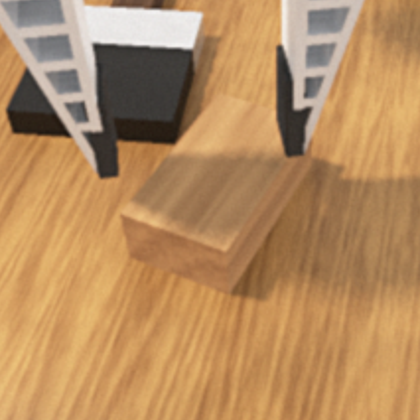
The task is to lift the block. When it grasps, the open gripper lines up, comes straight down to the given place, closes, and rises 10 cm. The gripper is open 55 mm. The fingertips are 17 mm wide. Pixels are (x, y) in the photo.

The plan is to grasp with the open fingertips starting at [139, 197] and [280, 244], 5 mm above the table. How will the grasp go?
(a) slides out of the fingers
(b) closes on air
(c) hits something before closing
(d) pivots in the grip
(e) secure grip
e
